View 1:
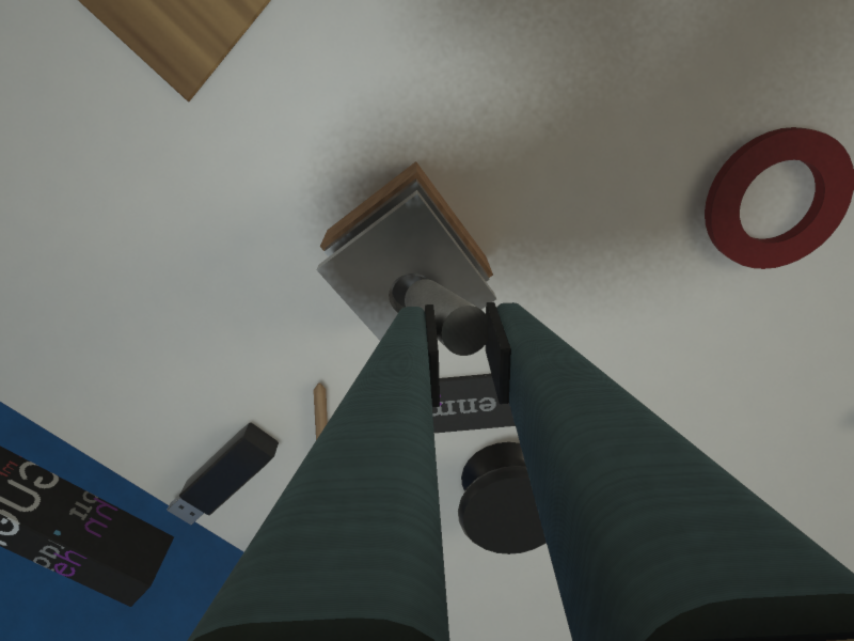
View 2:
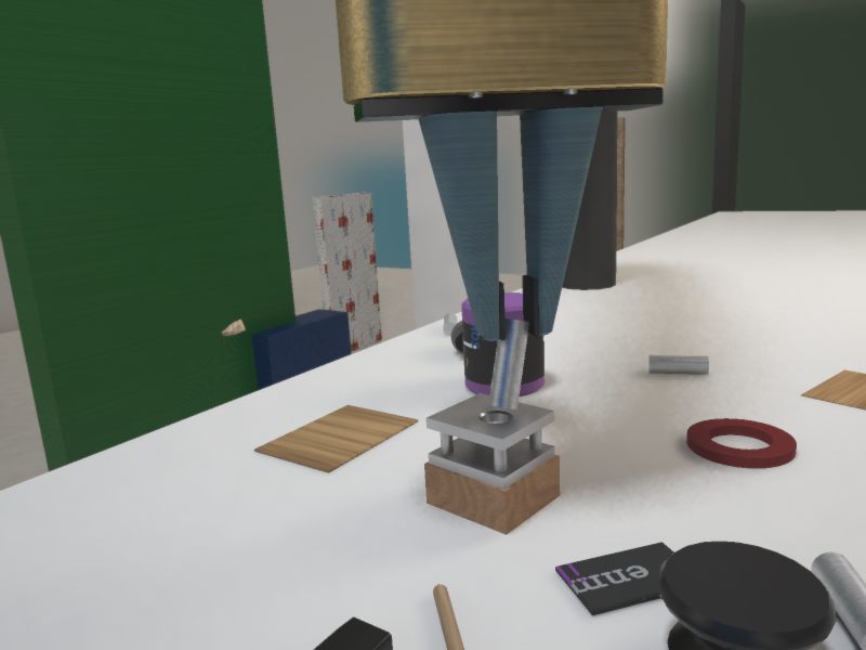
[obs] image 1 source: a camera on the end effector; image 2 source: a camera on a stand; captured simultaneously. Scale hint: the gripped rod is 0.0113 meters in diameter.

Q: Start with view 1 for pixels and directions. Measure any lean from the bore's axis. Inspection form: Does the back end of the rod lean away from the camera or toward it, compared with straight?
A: The back end leans 11° toward the camera.

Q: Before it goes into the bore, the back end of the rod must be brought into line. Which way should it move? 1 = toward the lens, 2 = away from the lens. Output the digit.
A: 2

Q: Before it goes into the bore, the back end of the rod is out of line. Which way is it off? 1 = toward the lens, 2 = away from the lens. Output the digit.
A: 1

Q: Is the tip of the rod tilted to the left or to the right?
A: The tip is tilted to the left.

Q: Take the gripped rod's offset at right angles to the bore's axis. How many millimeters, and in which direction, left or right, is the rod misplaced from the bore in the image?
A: 3.2 mm, right

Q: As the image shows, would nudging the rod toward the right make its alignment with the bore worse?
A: Yes
